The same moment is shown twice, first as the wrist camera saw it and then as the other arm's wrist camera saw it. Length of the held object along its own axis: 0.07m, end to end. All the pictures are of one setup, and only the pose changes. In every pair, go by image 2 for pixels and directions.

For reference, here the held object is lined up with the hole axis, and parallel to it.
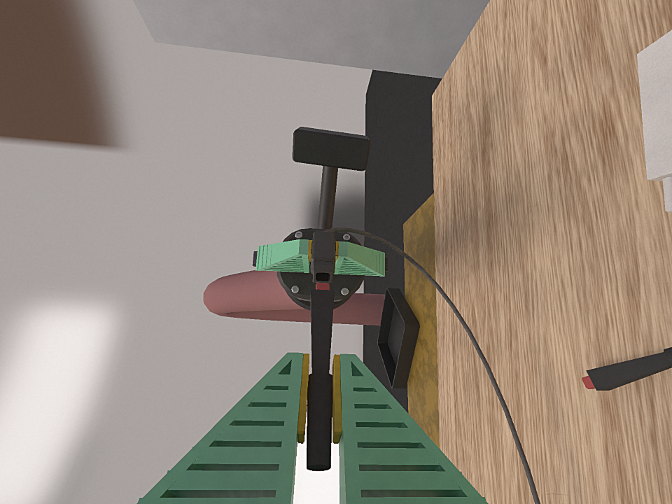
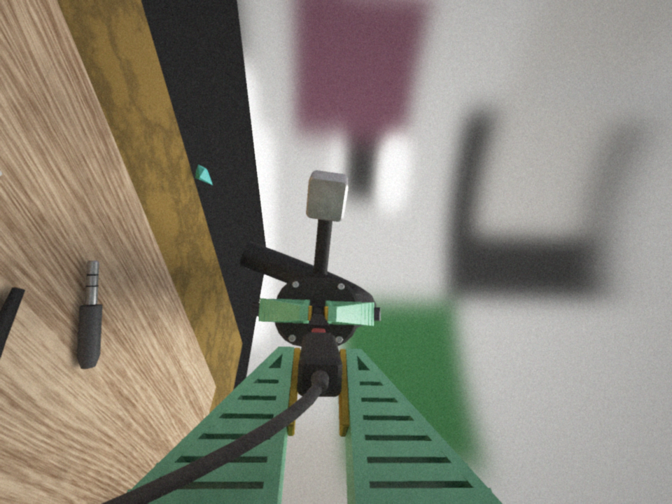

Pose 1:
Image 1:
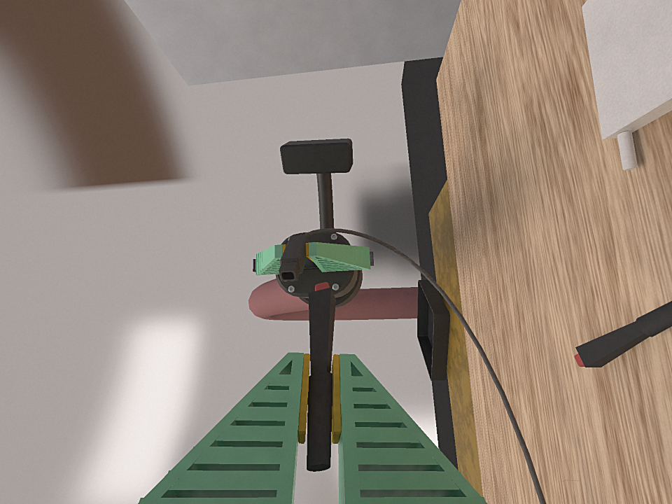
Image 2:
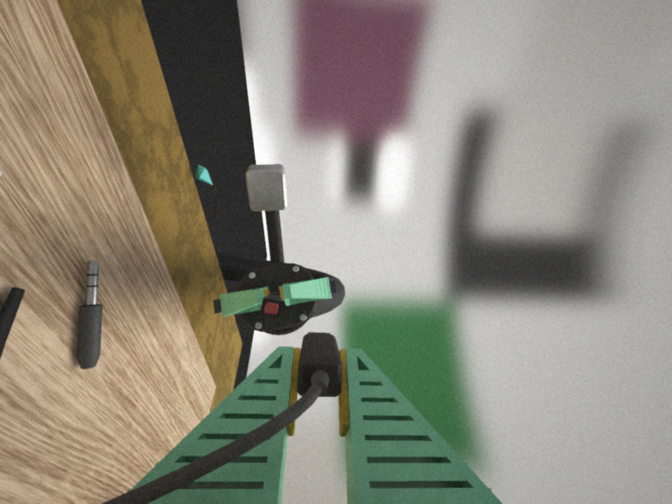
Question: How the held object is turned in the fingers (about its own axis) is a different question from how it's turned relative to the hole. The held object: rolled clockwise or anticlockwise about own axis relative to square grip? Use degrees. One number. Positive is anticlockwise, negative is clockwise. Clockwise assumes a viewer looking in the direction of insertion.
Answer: 20
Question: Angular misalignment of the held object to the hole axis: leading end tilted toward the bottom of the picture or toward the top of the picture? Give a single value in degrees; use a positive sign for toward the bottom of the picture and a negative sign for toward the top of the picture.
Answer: 0
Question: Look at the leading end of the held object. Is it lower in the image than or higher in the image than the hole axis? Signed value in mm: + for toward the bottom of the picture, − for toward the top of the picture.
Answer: -10
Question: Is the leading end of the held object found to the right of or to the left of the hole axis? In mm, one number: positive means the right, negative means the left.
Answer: -22
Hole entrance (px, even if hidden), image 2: (318, 341)
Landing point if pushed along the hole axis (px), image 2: (262, 317)
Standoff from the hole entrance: 21 mm

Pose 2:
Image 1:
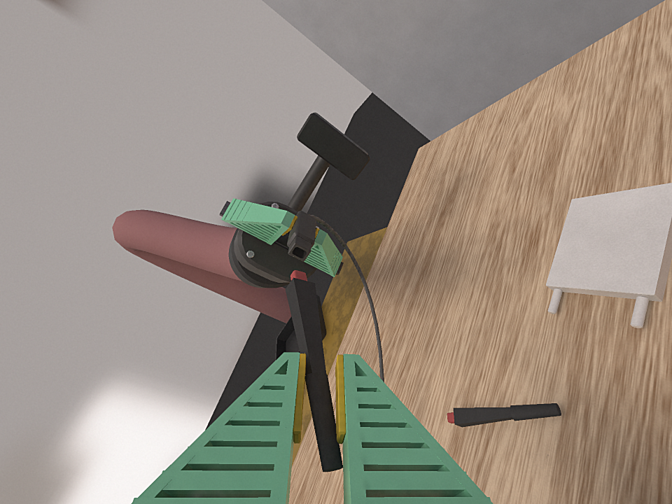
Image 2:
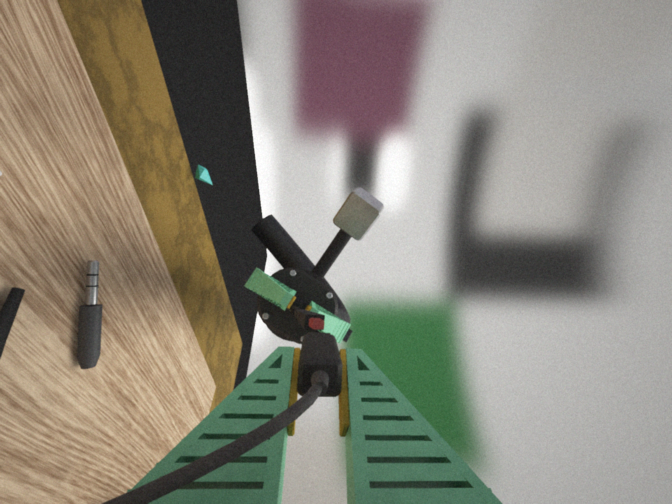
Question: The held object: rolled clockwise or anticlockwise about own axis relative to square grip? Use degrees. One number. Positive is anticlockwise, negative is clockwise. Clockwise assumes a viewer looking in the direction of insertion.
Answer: -28
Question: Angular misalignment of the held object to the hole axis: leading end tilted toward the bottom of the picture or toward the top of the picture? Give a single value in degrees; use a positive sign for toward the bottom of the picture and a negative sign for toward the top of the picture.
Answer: -2
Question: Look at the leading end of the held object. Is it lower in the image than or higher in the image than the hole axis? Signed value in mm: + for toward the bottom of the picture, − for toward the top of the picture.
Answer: -2
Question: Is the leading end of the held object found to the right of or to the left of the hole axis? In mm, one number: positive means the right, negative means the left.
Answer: 0
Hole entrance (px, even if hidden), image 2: (318, 341)
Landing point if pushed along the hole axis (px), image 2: (318, 335)
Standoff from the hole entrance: 21 mm
